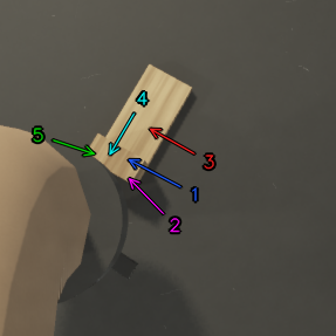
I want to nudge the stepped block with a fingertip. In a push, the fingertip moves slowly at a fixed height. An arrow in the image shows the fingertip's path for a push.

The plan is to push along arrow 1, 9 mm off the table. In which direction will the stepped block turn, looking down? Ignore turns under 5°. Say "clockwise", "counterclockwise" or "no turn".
clockwise
